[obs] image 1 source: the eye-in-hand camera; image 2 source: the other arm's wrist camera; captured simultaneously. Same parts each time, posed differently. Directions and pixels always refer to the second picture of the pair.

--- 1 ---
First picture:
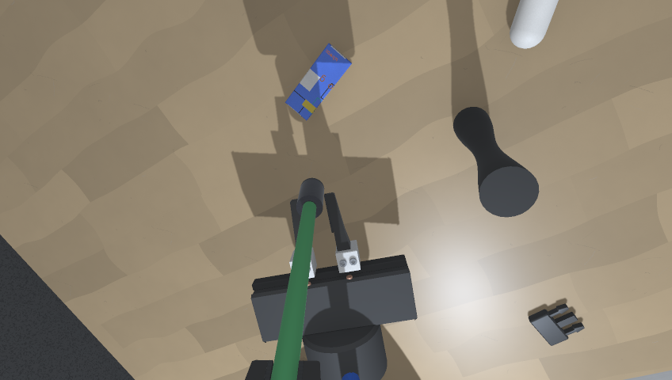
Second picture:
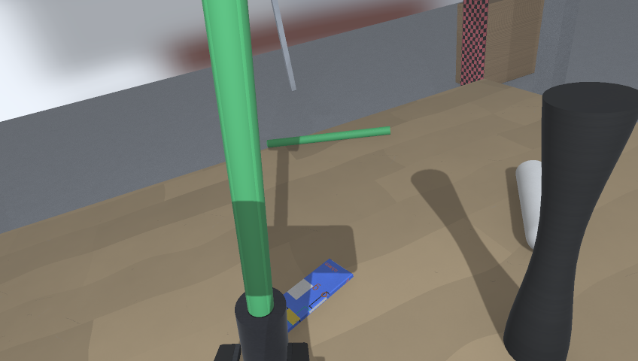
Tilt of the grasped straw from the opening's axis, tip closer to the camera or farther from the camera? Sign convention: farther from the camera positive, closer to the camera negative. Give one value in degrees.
0
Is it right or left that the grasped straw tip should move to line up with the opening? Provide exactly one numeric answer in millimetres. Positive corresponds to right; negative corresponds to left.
0
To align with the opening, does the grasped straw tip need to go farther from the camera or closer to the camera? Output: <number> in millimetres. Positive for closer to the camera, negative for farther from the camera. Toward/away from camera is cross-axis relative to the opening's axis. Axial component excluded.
0
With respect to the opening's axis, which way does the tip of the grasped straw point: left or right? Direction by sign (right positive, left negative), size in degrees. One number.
0
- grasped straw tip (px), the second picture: [260, 305]
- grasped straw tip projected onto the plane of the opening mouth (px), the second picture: [260, 306]

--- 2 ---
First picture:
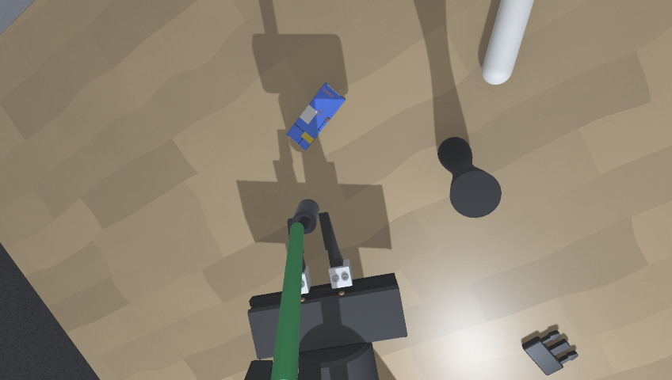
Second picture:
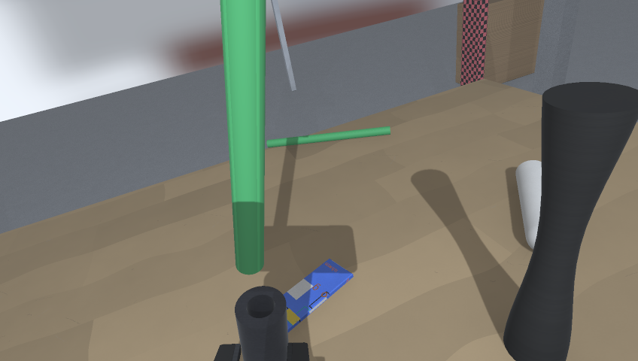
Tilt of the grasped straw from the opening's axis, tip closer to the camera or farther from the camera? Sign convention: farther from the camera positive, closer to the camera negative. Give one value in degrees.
3
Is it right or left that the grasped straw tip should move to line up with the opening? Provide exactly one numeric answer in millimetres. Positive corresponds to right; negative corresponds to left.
2
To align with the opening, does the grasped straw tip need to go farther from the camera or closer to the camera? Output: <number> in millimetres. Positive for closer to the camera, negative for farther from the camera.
3
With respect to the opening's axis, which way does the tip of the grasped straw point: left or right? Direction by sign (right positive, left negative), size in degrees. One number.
-4
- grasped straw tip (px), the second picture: [249, 263]
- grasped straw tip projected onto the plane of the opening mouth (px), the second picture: [254, 299]
